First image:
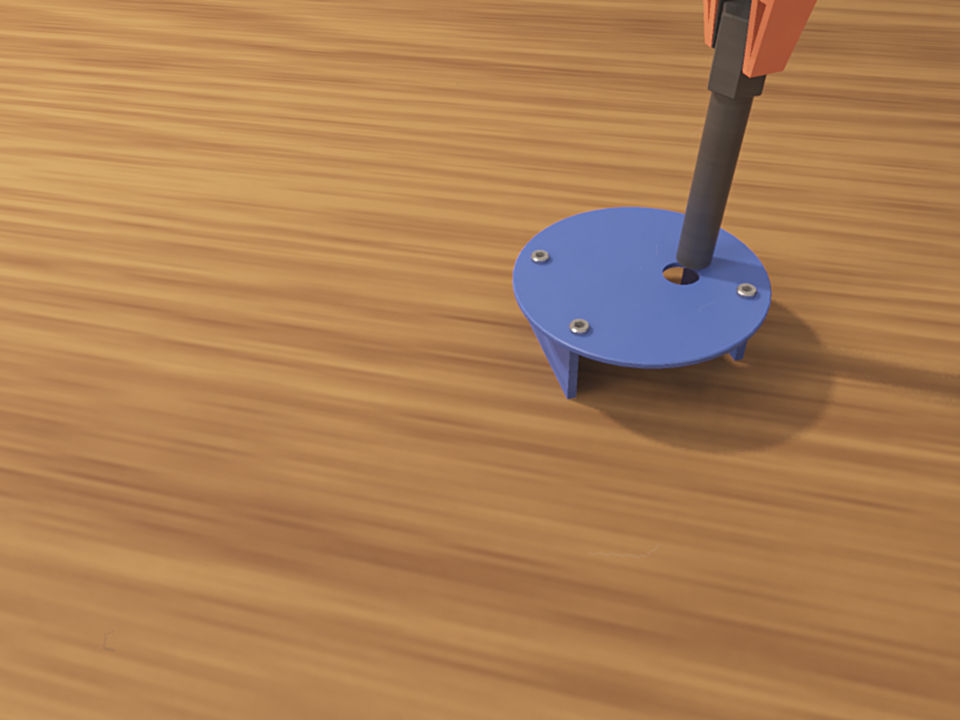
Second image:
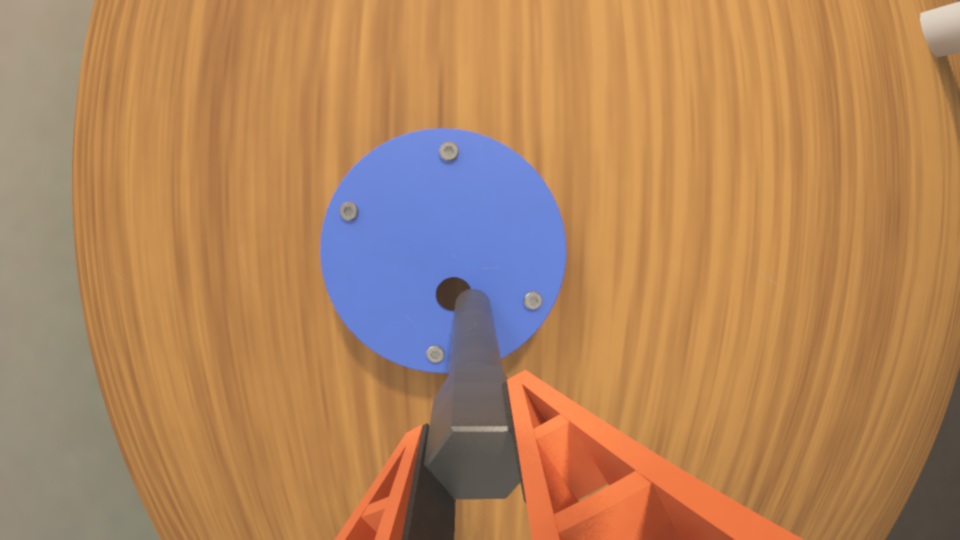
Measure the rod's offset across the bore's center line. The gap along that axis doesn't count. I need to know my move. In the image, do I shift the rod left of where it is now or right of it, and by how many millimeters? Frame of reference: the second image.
Left of it, 6 mm
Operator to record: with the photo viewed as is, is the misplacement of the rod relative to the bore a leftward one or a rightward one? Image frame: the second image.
Rightward
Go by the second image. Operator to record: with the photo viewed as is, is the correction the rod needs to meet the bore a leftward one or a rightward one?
Leftward
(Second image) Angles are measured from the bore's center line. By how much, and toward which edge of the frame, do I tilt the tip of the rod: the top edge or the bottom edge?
2° toward the bottom edge
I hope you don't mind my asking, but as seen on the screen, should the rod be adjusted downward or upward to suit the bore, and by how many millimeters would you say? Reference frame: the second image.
Upward, 3 mm
